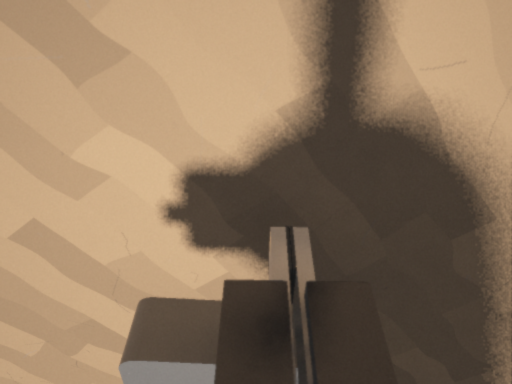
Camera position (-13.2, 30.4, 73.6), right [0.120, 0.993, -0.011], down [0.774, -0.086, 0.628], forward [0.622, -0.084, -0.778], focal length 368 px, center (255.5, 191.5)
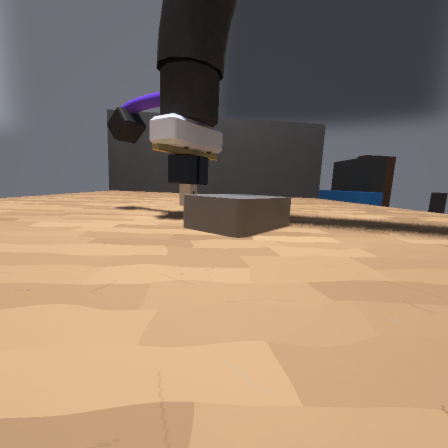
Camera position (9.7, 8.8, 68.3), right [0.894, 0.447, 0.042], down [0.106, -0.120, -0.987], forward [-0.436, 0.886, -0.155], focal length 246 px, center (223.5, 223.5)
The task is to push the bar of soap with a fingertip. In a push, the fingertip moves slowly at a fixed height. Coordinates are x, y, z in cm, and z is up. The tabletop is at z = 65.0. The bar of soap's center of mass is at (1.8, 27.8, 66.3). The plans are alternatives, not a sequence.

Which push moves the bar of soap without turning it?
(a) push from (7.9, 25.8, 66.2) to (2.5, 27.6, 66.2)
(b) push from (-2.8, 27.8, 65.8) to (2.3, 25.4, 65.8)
(a)

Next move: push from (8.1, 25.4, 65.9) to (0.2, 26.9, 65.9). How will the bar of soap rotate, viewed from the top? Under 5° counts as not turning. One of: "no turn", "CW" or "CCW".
CW

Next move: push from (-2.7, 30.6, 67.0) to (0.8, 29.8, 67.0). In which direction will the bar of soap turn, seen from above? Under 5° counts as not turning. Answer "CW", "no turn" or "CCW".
CW

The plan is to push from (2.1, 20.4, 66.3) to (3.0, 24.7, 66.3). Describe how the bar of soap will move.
It slides, and turns counterclockwise by about 5° (seen from above).

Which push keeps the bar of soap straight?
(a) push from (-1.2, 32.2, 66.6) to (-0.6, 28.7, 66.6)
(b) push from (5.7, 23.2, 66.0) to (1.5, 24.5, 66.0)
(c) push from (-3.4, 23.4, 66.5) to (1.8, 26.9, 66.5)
(a)

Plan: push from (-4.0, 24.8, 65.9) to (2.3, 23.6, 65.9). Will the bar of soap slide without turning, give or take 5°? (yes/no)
no

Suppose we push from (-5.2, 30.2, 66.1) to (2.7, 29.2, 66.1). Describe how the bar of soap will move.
It slides, and turns clockwise by about 30° (seen from above).
